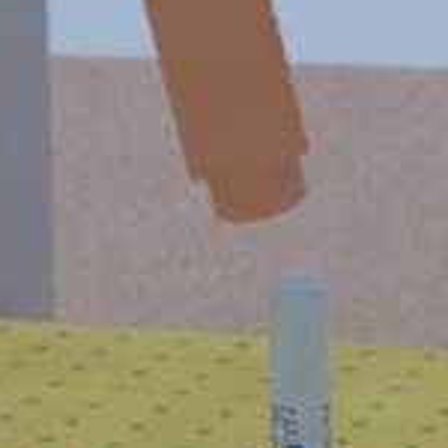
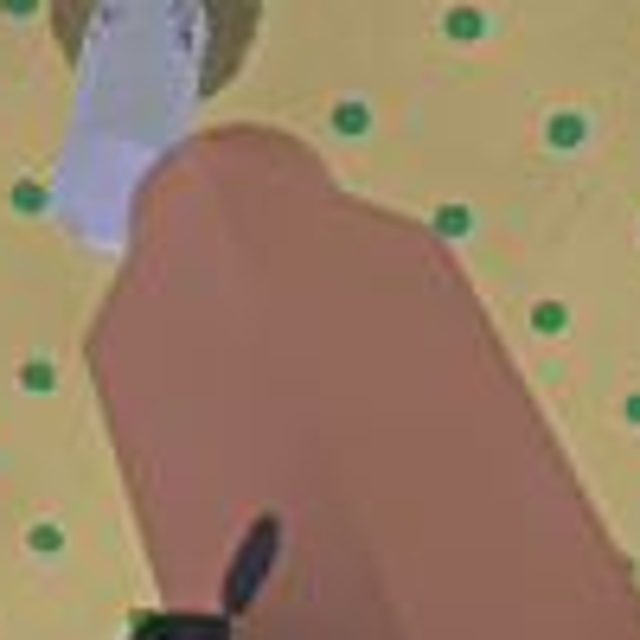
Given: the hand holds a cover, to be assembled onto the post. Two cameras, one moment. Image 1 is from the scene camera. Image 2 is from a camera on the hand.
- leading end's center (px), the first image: (261, 202)
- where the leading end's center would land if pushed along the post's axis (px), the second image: (247, 129)
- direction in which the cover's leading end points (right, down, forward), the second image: [-0.27, -0.60, 0.75]
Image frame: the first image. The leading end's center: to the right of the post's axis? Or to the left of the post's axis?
left
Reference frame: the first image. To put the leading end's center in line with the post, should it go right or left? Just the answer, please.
right
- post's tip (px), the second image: (111, 205)
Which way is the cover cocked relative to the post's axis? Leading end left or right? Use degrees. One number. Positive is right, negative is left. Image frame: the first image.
13
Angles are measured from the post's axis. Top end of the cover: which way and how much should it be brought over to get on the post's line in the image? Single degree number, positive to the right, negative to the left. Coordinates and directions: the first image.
13°
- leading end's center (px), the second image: (234, 223)
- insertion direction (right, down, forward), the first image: [0.02, 1.00, 0.09]
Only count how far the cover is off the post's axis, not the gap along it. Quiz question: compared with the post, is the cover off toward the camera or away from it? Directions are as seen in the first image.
Toward it
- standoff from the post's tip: 13 mm
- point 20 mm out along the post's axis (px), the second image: (78, 359)
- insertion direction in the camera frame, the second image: [0.00, -0.64, 0.77]
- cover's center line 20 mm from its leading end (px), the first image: (228, 77)
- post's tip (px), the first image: (298, 273)
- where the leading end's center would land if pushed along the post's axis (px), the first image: (263, 288)
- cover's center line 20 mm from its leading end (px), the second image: (302, 382)
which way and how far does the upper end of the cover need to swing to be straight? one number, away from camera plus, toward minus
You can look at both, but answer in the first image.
+9°
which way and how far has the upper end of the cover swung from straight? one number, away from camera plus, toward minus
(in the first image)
-9°
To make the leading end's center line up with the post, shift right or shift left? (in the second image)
left
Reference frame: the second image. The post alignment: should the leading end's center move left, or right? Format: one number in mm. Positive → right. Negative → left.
-8
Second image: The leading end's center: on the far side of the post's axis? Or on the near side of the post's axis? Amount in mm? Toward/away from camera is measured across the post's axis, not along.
8 mm to the near side
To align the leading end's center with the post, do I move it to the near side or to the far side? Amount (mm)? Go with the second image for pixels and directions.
8 mm to the far side
